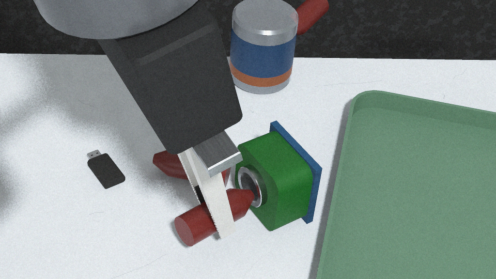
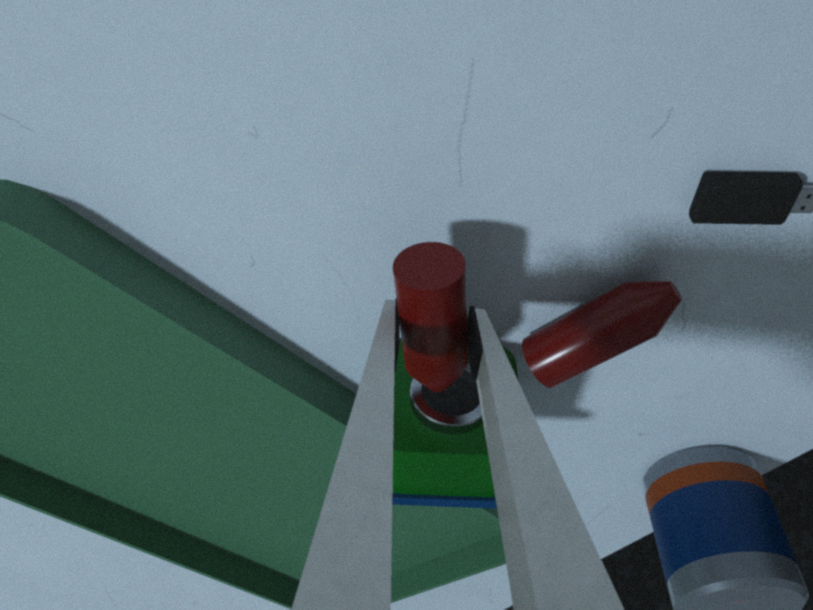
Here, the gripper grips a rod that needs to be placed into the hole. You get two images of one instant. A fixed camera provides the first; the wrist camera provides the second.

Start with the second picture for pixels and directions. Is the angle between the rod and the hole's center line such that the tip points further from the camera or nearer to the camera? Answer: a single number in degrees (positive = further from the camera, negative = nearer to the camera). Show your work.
If it were straight, the rod would be seen about 39° from end-on
It's seen about 38° from end-on
Its back end leans 39 - 38 = 1° nearer to the camera, so its tip points further from the camera
Answer: 1
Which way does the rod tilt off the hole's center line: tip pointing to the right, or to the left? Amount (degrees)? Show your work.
Tip at (438, 383)
30 mm back along its center line: (432, 313)
If it were straight, that would be at (445, 313)
The difference has a component of 12.5 px to the left
At about 3.75 px/mm, that's 12.5 / 3.75 = 3.3 mm
Its back end leans asin(3.3 / 30) = 6° that way, so its tip points to the right
Answer: right, 6°
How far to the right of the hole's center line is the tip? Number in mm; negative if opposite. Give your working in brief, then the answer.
Tip at (438, 383), hole at (452, 390)
Gap along the axis ≈ 1.4 mm
Pushed straight in, it lands at (437, 386)
Its miss has a component of 14.7 px to the left
Scale that way ≈ 3.34 px/mm
Offset = 14.7 / 3.34 = 4.4 mm
Answer: -4.4
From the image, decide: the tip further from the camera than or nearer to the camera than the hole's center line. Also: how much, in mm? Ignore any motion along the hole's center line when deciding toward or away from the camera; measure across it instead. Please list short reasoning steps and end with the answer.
The second picture: tip at (438, 383), hole at (452, 390)
The first picture: tip at (250, 194), hole at (249, 187)
Let g be the gap along the axis, d the offset away from the second picture's camera, and s the offset to the right in the second picture
s ≈ -4.4 mm
In the second picture it looks 1.5 mm out along the axis: 0.62 g + 0.79 d + 0.01 s = 1.5
In the first picture it looks 0.6 mm out along the axis: 0.91 g + 0.35 d + 0.21 s = 0.6
Solving: g = 1.3 mm, d = 0.9 mm
Answer: further, 0.9 mm
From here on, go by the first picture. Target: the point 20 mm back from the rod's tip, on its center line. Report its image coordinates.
(223, 209)
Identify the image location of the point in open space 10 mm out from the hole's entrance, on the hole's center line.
(234, 193)
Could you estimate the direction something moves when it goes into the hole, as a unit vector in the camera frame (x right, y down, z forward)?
[0.84, -0.33, 0.44]
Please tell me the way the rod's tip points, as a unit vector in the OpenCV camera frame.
[0.77, -0.39, 0.50]
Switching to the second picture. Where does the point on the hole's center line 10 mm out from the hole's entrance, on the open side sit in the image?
(454, 369)
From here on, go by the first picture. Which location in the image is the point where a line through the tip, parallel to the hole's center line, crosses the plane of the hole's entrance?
(253, 193)
